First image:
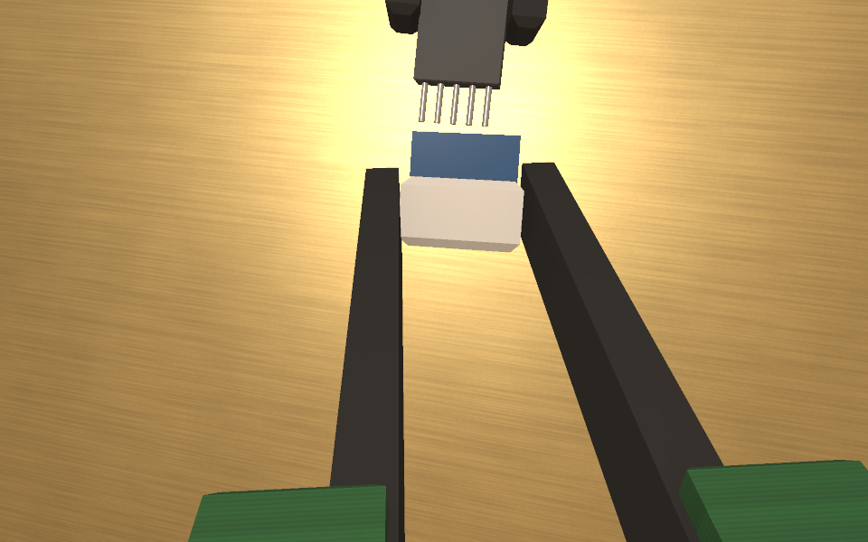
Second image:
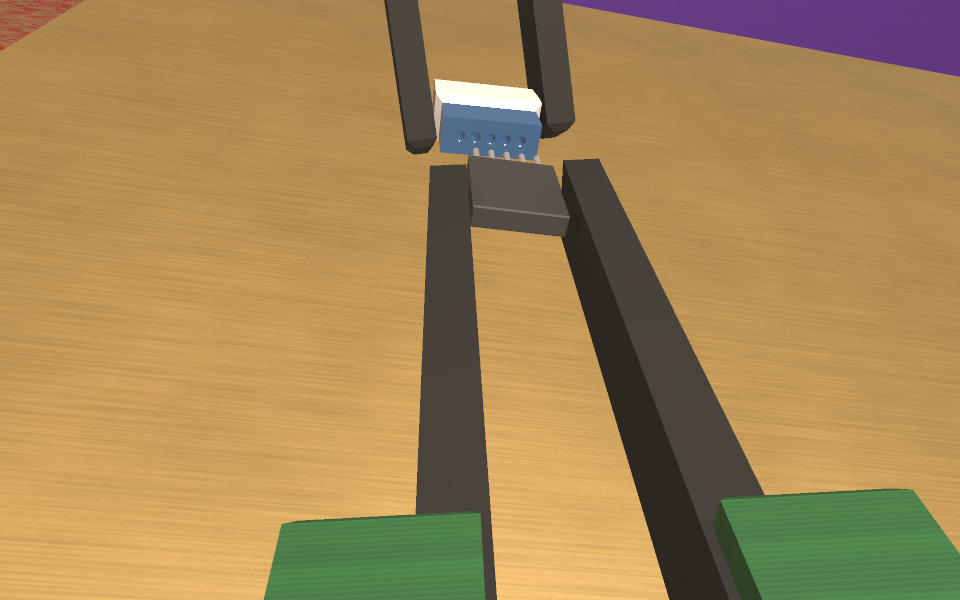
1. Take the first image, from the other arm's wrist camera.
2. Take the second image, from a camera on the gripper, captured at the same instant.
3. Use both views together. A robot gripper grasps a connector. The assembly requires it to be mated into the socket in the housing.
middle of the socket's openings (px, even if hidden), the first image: [467, 136]
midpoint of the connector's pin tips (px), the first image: [452, 124]
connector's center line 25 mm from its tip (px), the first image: [464, 5]
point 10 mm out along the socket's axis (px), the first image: [470, 88]
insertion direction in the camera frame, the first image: [-0.06, 0.99, 0.09]
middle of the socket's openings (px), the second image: [490, 139]
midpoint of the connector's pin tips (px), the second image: [506, 154]
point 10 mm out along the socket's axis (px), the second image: [495, 156]
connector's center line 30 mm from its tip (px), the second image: [518, 216]
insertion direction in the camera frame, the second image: [-0.08, -0.58, 0.81]
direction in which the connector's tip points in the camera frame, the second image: [-0.05, -0.58, 0.82]
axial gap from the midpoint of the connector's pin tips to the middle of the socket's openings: 2.8 mm
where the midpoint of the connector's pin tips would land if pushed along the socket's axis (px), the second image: [504, 149]
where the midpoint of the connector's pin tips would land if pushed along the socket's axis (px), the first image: [452, 137]
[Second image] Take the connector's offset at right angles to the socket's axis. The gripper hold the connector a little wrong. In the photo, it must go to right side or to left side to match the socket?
Left side
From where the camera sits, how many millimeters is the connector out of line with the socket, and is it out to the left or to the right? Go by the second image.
2.4 mm, to the right
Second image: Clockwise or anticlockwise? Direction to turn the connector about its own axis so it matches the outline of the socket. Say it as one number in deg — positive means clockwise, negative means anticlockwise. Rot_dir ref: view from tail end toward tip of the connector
-2
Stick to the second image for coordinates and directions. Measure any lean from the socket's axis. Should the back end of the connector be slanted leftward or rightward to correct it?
It should be slanted rightward.
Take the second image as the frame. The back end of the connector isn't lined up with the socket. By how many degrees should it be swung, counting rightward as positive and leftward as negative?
+2°
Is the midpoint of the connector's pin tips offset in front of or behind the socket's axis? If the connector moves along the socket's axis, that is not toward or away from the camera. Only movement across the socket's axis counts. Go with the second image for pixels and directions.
behind
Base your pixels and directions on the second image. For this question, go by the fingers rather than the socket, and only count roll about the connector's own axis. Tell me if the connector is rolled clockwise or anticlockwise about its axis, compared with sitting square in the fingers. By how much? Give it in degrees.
clockwise, 10°
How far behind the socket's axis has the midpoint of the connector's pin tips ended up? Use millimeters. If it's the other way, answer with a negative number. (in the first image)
2.6
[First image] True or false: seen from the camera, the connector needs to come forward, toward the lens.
True
